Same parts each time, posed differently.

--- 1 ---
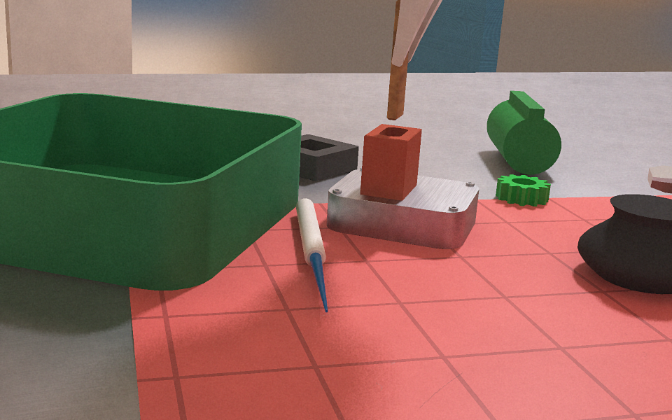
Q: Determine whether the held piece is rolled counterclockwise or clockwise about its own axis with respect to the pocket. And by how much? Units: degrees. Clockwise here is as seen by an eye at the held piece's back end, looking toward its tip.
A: 0 degrees

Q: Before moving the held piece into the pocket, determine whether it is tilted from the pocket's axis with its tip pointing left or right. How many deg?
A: 0 degrees

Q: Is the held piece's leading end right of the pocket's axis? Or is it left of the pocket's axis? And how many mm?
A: 0.0 mm

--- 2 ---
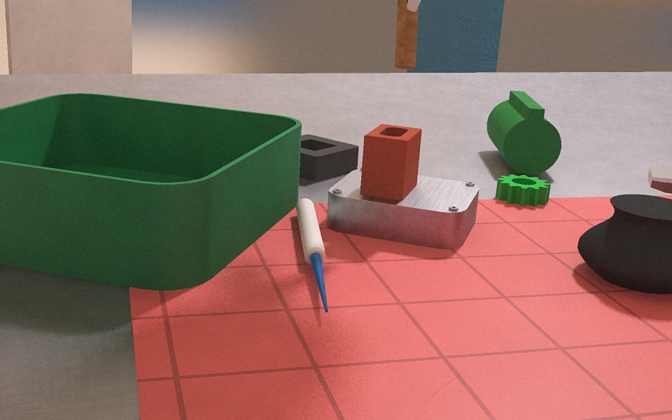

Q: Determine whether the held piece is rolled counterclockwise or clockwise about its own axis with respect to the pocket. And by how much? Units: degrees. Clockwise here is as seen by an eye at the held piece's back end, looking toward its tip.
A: 10 degrees clockwise

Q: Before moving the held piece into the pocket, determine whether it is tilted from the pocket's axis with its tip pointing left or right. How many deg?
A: 2 degrees right

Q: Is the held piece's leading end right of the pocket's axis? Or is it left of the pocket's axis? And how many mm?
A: 2.8 mm right

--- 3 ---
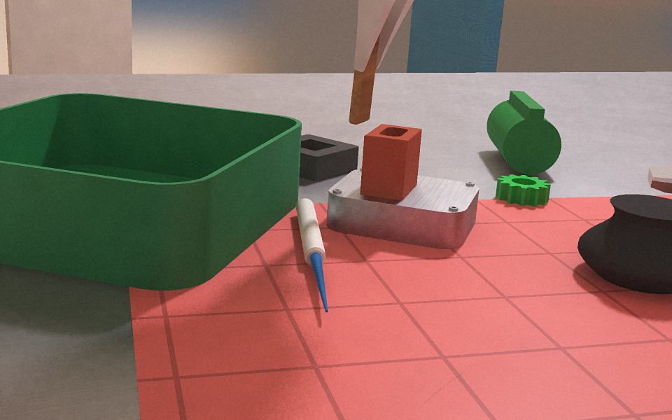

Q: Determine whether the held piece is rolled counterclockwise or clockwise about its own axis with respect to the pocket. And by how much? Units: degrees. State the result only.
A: 9 degrees clockwise

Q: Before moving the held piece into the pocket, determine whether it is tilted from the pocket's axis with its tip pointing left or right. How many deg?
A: 3 degrees left

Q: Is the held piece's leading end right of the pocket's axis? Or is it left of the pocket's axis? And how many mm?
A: 17.1 mm left

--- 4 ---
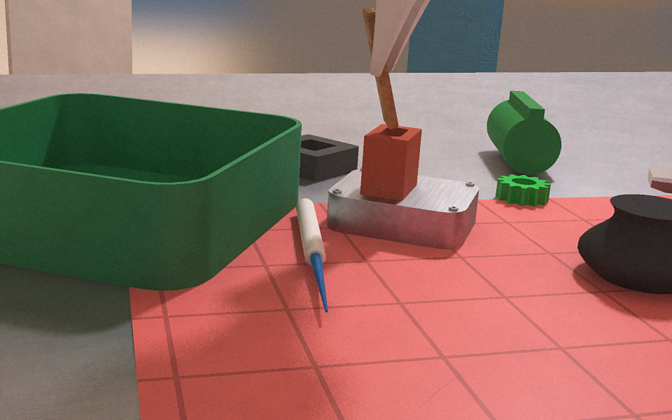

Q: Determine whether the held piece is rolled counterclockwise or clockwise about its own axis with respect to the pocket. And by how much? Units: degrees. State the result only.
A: 25 degrees counterclockwise

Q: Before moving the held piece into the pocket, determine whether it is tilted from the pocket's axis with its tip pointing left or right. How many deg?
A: 15 degrees right

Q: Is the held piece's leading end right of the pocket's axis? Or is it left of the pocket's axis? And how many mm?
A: 1.4 mm left

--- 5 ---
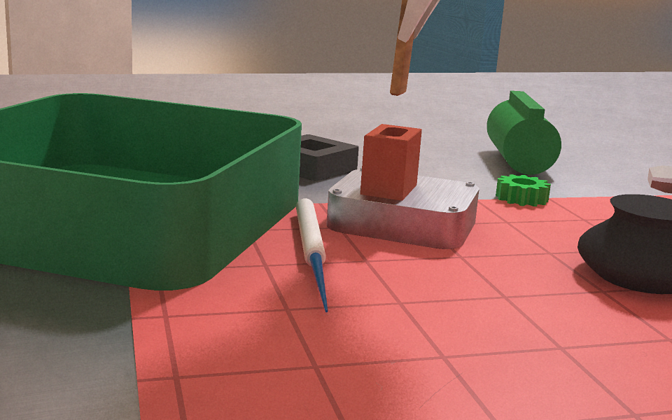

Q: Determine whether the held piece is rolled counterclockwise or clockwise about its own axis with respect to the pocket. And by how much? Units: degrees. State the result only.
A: 0 degrees

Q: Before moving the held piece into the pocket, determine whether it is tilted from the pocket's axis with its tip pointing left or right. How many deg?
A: 3 degrees left

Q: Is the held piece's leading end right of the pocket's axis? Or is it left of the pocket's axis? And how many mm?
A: 0.4 mm right
